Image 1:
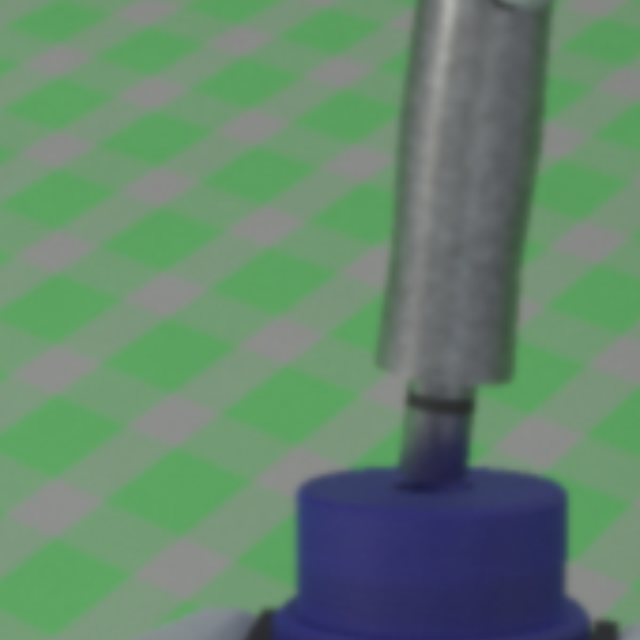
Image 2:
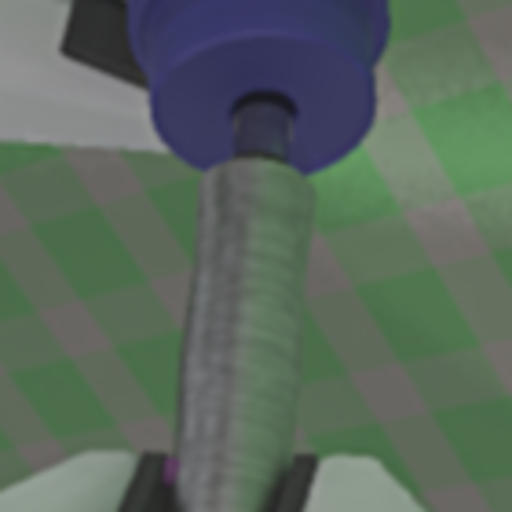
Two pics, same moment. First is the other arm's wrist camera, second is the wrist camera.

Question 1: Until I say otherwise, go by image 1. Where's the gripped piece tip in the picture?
[432, 474]

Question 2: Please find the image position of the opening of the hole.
[432, 486]

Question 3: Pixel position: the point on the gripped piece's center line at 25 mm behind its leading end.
[479, 53]

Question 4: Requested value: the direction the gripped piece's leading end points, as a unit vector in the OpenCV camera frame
[-0.13, 0.95, 0.30]

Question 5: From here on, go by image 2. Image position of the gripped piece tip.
[264, 120]

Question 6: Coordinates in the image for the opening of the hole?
[264, 113]

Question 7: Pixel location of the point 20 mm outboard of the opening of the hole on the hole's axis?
[274, 337]

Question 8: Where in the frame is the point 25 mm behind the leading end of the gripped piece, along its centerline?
[235, 423]

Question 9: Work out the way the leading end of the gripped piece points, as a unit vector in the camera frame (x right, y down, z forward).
[0.05, -0.87, 0.49]

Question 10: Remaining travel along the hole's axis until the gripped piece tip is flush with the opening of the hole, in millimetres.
0.7 mm

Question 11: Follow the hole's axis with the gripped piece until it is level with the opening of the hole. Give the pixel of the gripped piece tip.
[263, 113]

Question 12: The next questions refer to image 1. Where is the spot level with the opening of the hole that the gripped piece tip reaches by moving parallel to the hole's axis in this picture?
[432, 486]

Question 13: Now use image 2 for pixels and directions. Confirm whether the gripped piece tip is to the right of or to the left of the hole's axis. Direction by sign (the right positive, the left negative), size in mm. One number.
0.0

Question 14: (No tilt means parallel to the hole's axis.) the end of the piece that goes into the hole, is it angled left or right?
right

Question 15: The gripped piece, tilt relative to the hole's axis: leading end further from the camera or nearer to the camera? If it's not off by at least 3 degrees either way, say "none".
Nearer

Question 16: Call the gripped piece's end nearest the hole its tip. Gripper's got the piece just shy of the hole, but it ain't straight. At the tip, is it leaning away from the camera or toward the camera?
Toward
